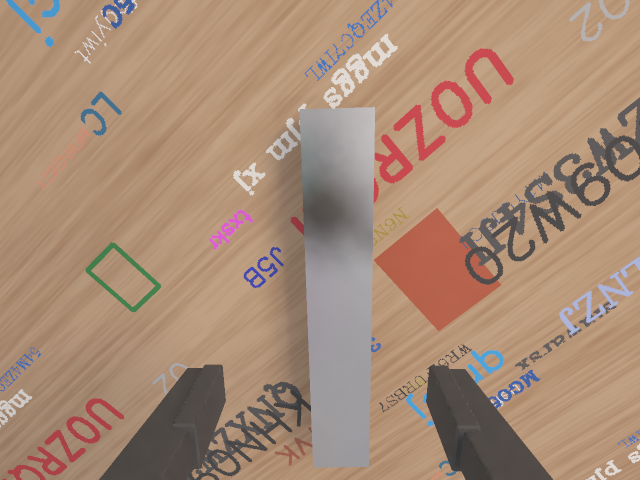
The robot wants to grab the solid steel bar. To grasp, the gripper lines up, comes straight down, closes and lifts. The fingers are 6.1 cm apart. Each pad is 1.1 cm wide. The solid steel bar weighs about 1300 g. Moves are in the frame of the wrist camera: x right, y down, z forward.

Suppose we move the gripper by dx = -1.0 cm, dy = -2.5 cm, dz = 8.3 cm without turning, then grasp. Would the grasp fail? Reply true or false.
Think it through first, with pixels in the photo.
Open fingertips: (246, 274) and (361, 274)
Their height above the table: 0.8 cm
Way in: a finger hits the solid steel bar at (367, 279).
Answer: true
